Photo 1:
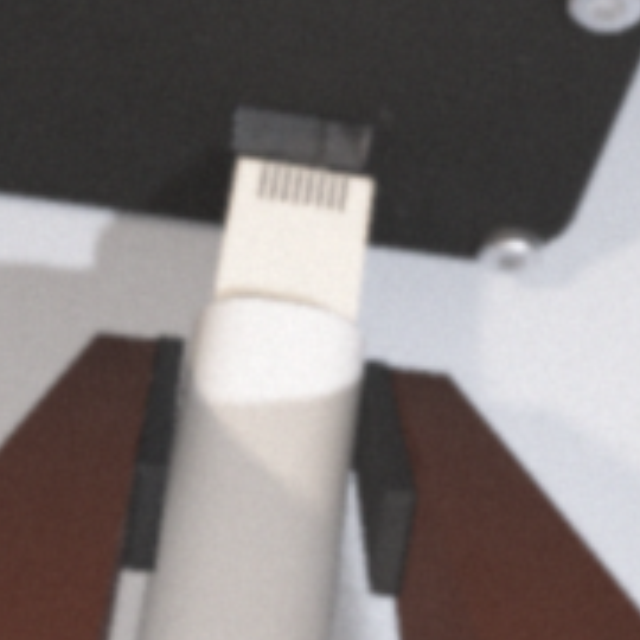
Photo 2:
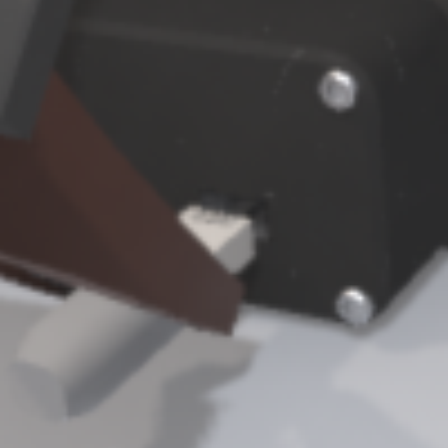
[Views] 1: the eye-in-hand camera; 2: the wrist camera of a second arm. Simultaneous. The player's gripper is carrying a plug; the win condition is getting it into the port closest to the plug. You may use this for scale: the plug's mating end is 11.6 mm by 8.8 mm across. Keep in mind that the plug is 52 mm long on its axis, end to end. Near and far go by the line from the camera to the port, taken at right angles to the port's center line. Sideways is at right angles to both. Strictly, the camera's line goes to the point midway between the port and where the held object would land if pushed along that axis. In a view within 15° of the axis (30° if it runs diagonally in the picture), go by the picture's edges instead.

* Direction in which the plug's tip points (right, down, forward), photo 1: [0.08, -0.81, 0.58]
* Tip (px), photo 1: (302,188)
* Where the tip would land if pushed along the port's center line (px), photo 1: (307,141)
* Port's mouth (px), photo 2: (235,215)
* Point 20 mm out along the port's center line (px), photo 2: (172,270)
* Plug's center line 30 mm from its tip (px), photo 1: (254,504)
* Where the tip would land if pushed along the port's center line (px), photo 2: (238,217)
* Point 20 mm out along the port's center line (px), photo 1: (276,332)
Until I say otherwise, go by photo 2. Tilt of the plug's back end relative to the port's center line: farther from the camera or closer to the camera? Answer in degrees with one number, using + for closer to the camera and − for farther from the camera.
-1
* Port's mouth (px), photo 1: (301,138)
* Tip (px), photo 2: (223,230)
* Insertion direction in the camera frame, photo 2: [0.34, -0.39, 0.86]
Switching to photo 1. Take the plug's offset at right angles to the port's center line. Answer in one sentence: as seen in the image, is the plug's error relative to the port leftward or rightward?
Its error is rightward.
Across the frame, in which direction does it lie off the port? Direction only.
right
